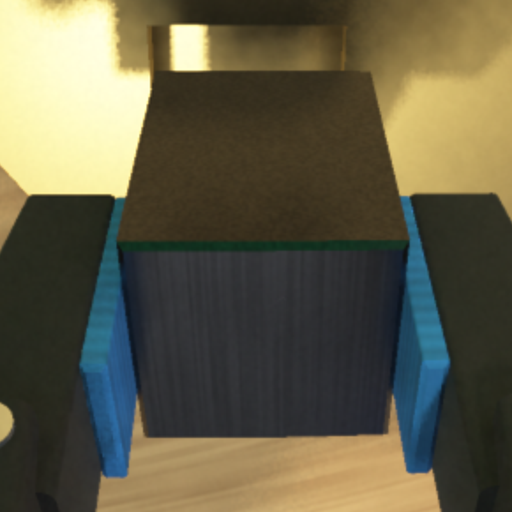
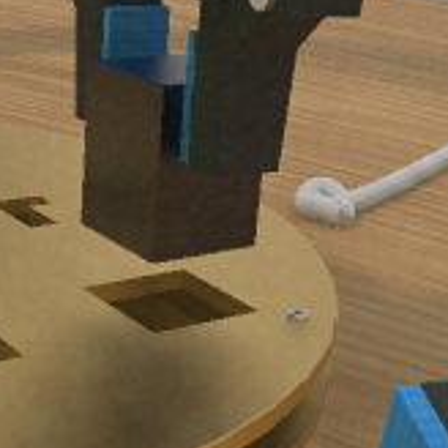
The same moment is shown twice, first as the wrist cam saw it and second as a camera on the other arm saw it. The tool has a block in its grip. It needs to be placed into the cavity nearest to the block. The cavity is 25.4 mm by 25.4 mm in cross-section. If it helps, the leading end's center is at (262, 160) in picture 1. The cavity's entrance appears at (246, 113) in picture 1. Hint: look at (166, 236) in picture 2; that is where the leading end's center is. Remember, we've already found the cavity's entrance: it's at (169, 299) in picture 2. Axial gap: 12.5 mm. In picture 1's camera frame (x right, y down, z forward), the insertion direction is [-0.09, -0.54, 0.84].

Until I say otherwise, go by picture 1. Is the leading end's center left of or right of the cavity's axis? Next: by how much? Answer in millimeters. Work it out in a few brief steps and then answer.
Leading end at (262, 160), cavity at (246, 113)
Gap along the axis ≈ 12.5 mm
Pushed straight in, it lands at (262, 111)
Its miss has a component of 15.7 px right
Scale that way ≈ 7.5 px/mm
Offset = 15.7 / 7.5 = 2.1 mm
So: 2.1 mm right
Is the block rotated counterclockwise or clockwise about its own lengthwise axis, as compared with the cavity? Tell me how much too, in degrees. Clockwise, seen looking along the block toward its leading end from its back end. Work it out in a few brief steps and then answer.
Across its leading end, its midline runs from (166, 160) to (358, 160)
Matched to the cavity, that would run from (166, 160) to (358, 160)
So it's rolled about 0°
So: 0°
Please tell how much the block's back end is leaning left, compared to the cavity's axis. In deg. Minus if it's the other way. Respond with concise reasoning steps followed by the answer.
Leading end at (262, 160)
30 mm back along its center line: (263, 327)
If it were straight, that would be at (263, 327)
The difference has a component of 0.0 px right
At about 10.65 px/mm, that's 0.0 / 10.65 = 0.0 mm
Its back end leans asin(0.0 / 30) = 0° that way
So: 0
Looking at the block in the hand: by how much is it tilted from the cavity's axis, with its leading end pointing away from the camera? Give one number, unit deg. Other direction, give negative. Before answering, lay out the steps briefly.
If it were straight, the block would be seen about 31° from end-on
It's seen about 31° from end-on
Its back end leans 31 - 31 = 0°
So: 0
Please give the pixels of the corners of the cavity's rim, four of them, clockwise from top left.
(146, 25), (346, 26), (337, 192), (157, 193)
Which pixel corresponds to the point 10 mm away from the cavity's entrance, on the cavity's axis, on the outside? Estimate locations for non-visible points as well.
(245, 152)
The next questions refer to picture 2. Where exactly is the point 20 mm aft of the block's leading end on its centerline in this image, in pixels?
(174, 137)
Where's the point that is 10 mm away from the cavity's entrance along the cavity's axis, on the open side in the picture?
(173, 251)
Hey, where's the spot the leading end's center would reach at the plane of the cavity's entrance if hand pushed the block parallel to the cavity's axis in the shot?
(162, 295)
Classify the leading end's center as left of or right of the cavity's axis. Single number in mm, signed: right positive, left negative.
-1.6
